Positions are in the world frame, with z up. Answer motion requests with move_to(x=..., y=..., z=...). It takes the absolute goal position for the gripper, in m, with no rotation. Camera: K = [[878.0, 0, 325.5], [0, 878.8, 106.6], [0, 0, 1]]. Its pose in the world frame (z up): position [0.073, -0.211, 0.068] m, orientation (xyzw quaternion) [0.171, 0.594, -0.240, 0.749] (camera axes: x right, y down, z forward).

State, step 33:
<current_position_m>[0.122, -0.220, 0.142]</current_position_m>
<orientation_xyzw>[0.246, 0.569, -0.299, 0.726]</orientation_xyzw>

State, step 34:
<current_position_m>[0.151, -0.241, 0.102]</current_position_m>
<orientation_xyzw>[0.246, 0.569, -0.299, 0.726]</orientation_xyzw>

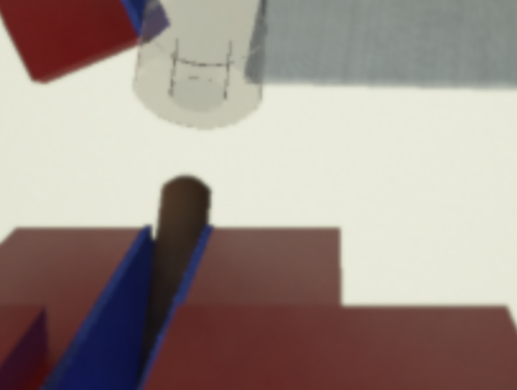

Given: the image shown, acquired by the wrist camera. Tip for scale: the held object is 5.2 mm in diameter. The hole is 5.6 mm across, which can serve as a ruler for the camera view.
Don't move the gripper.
move_to(x=0.151, y=-0.241, z=0.102)

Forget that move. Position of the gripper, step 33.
[0.122, -0.220, 0.142]

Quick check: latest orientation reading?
[0.246, 0.569, -0.299, 0.726]
